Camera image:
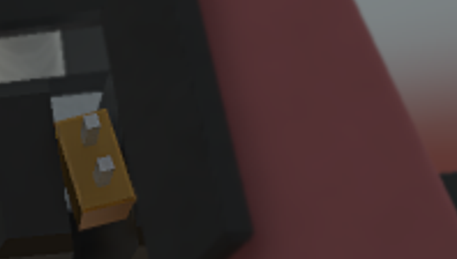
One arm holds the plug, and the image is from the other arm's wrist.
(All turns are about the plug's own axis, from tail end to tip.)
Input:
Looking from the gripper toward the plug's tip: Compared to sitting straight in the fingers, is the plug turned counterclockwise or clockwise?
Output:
Clockwise

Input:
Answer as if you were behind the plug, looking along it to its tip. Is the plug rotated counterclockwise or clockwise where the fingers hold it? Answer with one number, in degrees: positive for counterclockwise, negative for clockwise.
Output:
-9

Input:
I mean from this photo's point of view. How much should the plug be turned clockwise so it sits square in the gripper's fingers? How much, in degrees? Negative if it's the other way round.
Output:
+9
